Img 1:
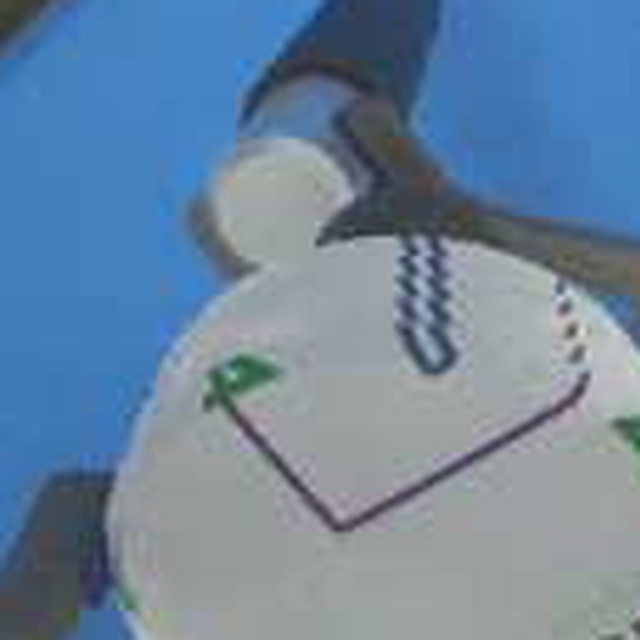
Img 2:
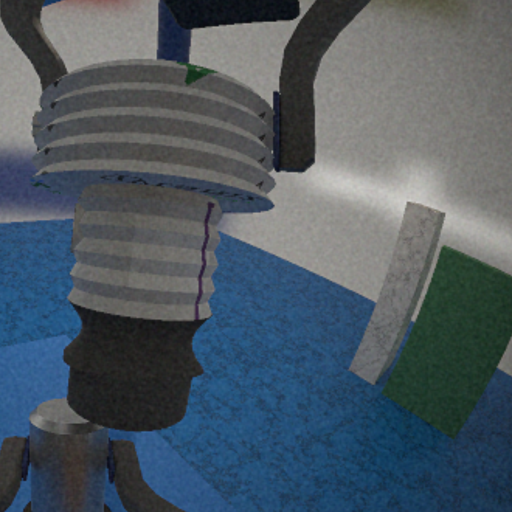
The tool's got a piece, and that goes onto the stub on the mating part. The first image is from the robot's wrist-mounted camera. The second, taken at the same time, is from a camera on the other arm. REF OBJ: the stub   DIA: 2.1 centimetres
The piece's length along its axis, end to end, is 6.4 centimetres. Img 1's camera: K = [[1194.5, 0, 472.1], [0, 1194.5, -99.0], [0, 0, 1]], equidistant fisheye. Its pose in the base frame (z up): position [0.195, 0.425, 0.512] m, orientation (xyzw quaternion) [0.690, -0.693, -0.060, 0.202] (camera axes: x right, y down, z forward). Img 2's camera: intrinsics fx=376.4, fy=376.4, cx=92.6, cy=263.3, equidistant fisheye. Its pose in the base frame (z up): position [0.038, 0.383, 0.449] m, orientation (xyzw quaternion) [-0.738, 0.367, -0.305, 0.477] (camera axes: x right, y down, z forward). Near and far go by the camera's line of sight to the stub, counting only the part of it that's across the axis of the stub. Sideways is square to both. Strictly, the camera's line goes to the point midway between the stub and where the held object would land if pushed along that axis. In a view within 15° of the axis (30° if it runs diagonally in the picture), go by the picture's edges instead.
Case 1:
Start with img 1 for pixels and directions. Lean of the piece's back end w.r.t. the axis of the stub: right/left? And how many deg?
right, 4.3°
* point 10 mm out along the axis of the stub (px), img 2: [70, 374]
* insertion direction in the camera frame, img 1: [0.04, -0.11, 0.99]
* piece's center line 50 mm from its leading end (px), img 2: [153, 170]
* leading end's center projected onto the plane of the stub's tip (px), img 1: [414, 255]

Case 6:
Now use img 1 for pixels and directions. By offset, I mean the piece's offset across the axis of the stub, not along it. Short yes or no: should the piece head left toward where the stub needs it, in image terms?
Yes
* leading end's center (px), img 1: [409, 280]
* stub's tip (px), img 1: [276, 213]
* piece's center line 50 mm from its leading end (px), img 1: [405, 504]
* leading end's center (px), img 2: [126, 403]
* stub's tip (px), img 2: [69, 410]
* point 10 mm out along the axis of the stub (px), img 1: [261, 241]
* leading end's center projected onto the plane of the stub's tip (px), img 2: [124, 436]

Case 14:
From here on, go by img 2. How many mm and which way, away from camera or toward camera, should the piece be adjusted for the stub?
13.9 mm away from the camera.

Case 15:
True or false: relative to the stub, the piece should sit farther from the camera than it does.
True
